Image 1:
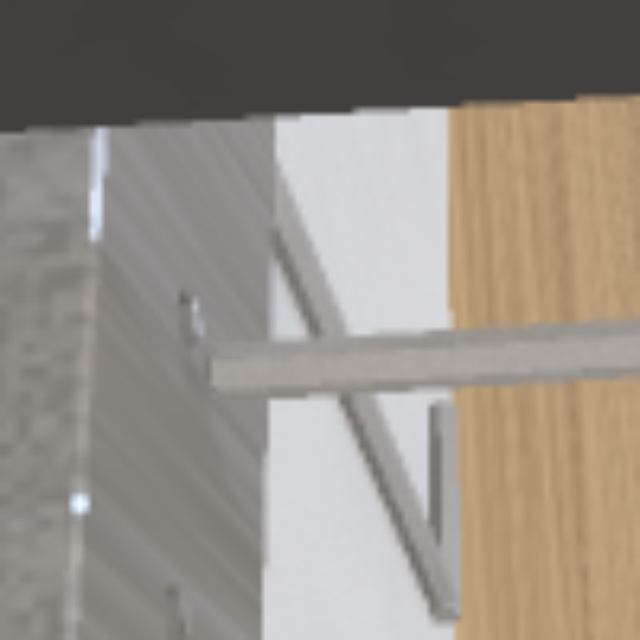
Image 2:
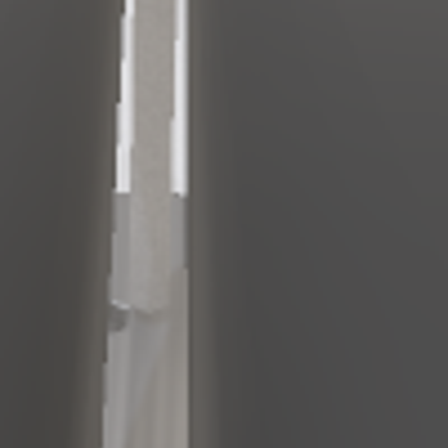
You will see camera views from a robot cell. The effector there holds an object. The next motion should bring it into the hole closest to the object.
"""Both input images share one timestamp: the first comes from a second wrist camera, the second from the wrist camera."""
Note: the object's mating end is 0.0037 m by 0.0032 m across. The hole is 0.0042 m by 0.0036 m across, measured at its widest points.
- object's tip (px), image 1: [215, 373]
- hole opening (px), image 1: [189, 321]
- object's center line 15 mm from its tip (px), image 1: [461, 358]
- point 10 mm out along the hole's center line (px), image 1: [352, 309]
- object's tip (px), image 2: [148, 299]
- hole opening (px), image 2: [103, 316]
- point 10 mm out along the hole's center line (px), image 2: [102, 213]
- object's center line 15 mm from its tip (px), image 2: [152, 141]
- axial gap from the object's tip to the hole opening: 1.6 mm
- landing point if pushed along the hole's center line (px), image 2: [148, 315]
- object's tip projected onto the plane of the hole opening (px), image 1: [189, 375]
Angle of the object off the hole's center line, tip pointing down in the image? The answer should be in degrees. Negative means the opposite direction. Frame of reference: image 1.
-1
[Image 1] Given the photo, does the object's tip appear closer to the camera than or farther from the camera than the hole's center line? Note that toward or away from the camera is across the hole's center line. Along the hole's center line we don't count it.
closer
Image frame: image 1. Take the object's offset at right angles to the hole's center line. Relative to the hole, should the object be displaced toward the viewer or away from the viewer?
Away from the viewer
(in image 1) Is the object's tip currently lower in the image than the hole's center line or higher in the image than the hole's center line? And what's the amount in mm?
3.3 mm lower
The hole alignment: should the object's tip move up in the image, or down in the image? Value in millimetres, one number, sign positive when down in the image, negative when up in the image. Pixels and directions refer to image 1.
-3.3
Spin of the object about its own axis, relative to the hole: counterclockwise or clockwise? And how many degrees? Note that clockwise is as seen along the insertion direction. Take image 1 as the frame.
Hard to tell from this view: somewhere between 6 degrees clockwise and 25 degrees counterclockwise. A closer look or another angle would help.
